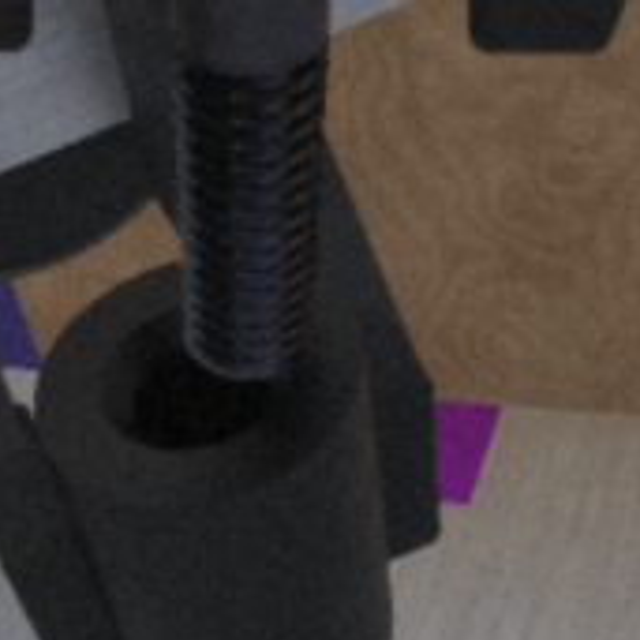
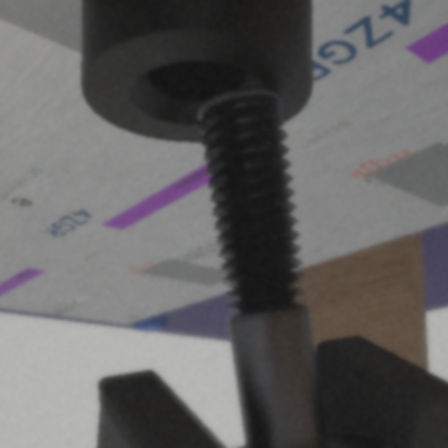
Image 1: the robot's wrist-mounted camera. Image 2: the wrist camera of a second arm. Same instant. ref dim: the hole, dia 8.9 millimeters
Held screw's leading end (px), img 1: x=248, y=336
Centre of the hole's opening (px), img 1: x=195, y=374
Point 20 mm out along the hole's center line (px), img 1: x=111, y=53
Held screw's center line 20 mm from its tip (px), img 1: x=250, y=6
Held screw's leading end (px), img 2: x=239, y=103
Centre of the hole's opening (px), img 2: x=197, y=96
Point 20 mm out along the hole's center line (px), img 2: x=197, y=314
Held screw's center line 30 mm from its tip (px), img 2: x=283, y=426
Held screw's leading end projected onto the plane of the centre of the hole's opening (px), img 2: x=239, y=94
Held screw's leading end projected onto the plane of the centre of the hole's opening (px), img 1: x=250, y=346
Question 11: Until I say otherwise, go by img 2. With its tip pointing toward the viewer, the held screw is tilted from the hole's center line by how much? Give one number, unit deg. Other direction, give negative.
6
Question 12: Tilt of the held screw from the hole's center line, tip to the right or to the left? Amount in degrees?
Left, 8°
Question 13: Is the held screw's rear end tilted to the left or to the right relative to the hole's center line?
Right
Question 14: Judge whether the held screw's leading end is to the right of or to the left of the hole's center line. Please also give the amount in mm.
Right, 3.8 mm
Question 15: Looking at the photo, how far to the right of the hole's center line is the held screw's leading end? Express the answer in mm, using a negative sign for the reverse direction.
3.8
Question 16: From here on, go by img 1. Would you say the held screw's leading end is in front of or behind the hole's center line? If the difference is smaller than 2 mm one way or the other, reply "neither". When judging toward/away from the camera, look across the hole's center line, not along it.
neither
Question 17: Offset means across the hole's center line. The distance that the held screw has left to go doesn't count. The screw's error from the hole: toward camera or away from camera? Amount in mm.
Away from camera, 1.1 mm.
